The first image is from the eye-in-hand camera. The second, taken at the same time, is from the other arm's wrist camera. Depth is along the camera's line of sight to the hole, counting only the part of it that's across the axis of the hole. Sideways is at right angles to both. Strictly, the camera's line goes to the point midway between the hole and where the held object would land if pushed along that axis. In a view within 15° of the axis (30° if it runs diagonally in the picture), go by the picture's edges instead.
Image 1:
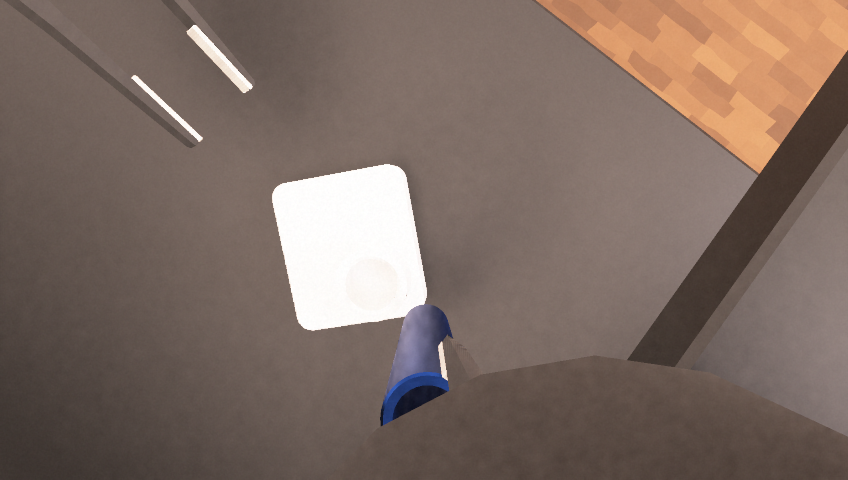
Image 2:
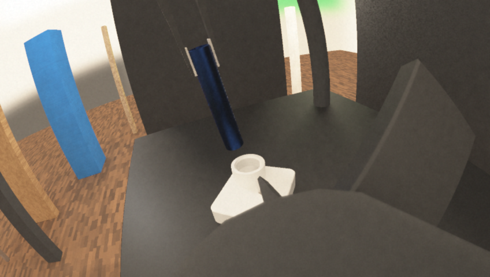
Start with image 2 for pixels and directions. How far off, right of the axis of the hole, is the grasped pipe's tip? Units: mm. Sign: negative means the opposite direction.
-12.3
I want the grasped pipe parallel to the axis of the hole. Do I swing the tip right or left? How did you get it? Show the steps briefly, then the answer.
Tip at [234, 144]
50 mm back along its center line: [222, 112]
If it were straight, that would be at [227, 110]
The difference has a component of 5.9 px left
At about 0.82 px/mm, that's 5.9 / 0.82 = 7.2 mm
Its back end leans asin(7.2 / 50) = 8° that way, so its tip points right
=> left
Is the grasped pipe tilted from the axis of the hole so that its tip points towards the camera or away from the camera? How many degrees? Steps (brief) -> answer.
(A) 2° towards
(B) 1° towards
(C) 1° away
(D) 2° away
If it were straight, the grasped pipe would be seen about 60° from end-on
It's seen about 58° from end-on
Its back end leans 60 - 58 = 2° towards the camera, so its tip points away from the camera
=> D
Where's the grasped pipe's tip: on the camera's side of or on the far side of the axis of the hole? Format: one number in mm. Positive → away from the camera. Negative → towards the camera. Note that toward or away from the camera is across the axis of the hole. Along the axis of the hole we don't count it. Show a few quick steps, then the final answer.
Image 2: tip at [234, 144], hole at [247, 163]
Image 1: tip at [425, 327], hole at [370, 285]
Let g be the gap along the axis, d the offset away from image 2's camera, and s the offset to the right in image 2
s ≈ -12.3 mm
In image 2 it looks 27.8 mm out along the axis: 0.81 g + 0.59 d + 0.02 s = 27.8
In image 1 it looks 37.1 mm across the axis (right is positive): 0.99 d - 0.17 s = 37.1
Solving: g = 8.9 mm, d = 35.4 mm
=> +35.4
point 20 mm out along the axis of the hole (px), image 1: [362, 294]
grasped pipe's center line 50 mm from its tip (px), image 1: [426, 348]
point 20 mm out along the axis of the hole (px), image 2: [245, 150]
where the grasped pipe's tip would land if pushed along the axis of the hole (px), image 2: [235, 150]
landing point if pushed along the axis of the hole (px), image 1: [427, 322]
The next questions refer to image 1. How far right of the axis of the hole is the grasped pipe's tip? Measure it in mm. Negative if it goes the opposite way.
+37.5
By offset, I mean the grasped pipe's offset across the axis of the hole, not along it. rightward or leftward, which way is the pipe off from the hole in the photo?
rightward
